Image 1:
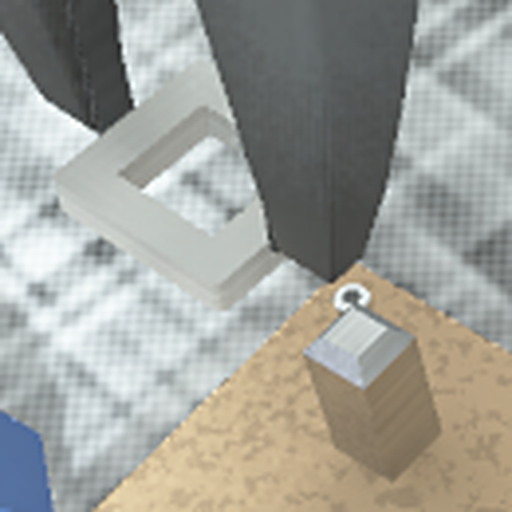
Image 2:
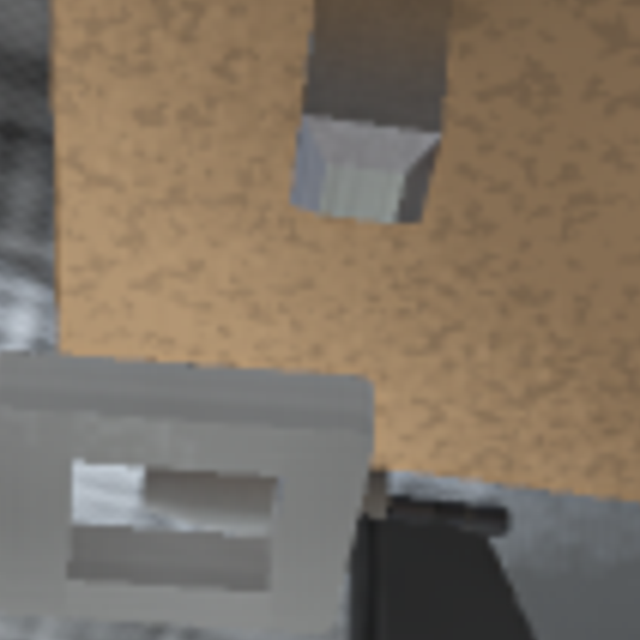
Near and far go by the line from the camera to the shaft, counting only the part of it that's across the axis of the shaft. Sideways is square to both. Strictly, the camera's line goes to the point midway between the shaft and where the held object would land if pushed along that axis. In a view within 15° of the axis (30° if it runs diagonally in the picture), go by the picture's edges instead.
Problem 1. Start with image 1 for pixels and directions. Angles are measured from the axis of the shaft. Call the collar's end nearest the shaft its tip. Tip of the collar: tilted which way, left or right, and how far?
6° to the left
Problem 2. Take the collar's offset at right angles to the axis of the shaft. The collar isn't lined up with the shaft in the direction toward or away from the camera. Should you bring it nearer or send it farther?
Nearer
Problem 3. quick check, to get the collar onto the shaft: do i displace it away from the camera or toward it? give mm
toward the camera, 4.9 mm
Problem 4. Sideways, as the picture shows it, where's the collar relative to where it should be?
Too far left
